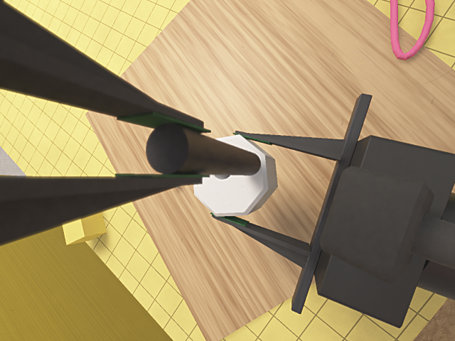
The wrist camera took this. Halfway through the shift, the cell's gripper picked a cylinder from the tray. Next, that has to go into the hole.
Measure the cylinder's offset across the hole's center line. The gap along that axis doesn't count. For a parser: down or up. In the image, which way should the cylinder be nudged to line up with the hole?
down

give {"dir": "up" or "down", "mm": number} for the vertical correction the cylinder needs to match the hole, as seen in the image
{"dir": "down", "mm": 4.6}

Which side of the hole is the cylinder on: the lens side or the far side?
the lens side

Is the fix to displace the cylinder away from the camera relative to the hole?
Yes

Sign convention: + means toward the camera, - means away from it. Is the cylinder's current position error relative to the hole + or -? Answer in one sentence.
The error is +.
